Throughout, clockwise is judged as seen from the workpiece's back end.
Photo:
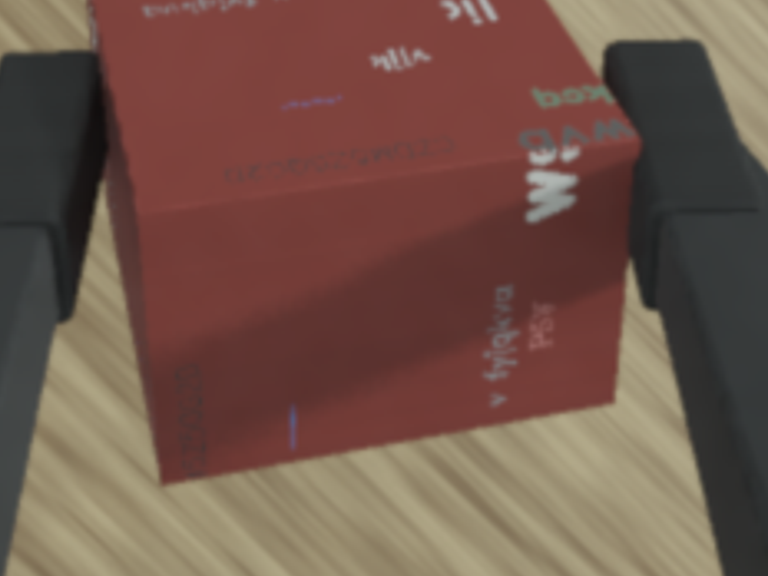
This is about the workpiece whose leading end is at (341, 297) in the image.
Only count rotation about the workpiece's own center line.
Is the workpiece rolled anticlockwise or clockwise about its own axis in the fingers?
anticlockwise
